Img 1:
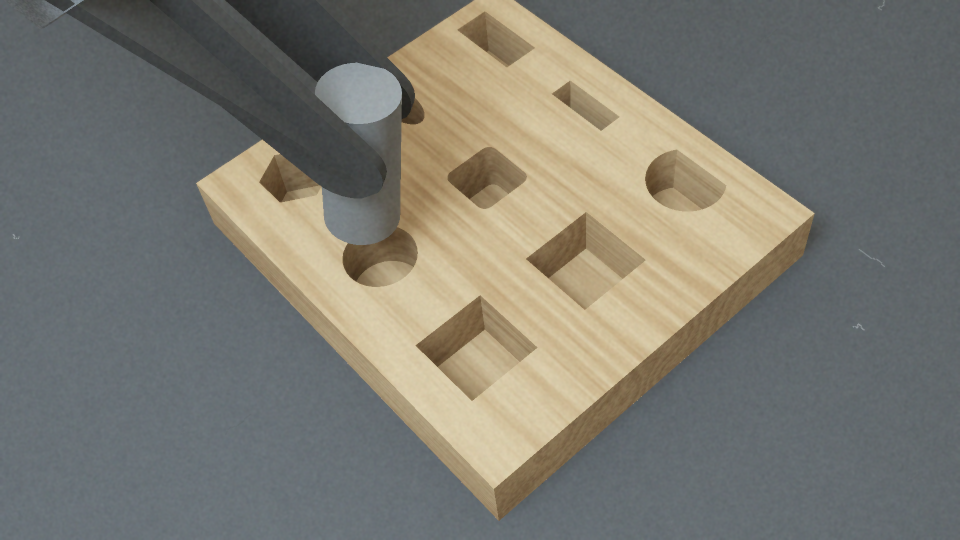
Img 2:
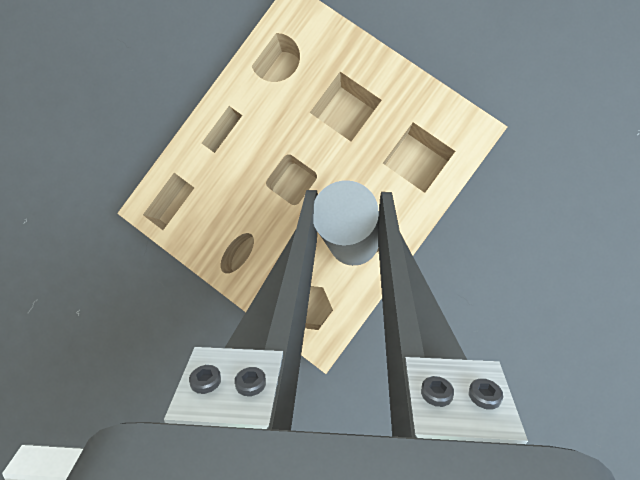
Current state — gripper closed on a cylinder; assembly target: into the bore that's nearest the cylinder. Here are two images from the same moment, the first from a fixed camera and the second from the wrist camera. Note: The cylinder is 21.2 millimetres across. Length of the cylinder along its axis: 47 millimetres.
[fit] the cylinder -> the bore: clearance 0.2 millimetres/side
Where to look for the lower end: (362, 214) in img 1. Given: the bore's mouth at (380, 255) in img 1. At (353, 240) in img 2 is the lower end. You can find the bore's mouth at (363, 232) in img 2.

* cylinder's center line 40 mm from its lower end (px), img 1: (359, 113)
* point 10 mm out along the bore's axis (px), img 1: (374, 234)
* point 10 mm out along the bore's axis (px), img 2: (364, 230)
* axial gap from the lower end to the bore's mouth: 12.1 mm
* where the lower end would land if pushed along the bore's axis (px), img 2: (353, 242)
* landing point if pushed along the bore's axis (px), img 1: (368, 240)
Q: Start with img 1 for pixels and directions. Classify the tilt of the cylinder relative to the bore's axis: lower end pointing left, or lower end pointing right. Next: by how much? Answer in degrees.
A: left, 8 degrees
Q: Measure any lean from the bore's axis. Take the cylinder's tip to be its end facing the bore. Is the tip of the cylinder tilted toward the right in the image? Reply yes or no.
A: no
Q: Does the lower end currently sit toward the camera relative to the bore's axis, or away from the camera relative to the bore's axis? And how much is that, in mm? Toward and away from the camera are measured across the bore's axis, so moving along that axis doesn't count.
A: away, 6.1 mm
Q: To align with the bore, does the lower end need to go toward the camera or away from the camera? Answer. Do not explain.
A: toward
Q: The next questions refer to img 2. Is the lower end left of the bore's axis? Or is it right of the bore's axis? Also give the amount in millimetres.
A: left, 4.5 mm
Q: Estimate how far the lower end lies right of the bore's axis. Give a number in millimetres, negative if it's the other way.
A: -4.5
